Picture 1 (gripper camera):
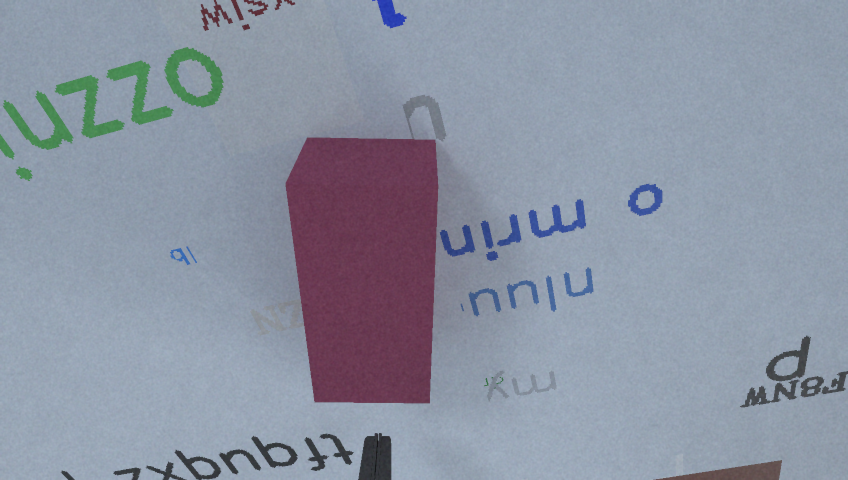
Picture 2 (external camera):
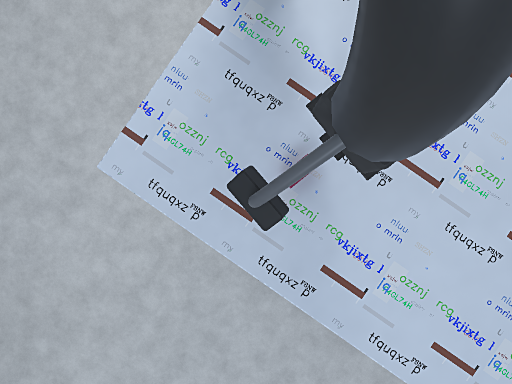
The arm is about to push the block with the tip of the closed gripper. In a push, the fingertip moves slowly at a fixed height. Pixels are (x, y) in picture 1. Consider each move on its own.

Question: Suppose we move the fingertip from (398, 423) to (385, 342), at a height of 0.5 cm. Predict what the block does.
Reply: It slides along with almost no turn.

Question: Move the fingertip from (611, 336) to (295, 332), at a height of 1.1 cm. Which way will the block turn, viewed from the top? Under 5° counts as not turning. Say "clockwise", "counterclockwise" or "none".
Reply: clockwise

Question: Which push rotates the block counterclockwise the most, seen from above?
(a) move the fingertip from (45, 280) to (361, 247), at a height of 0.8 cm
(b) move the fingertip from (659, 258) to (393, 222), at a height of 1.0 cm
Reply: (b)

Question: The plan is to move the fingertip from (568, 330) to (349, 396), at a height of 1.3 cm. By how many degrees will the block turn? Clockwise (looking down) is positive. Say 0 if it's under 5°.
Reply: 33

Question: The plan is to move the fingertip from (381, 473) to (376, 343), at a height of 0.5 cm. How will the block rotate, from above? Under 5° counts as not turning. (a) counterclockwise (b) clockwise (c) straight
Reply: c

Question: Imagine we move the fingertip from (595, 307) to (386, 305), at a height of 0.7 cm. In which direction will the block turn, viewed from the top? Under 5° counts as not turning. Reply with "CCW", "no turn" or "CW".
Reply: CW
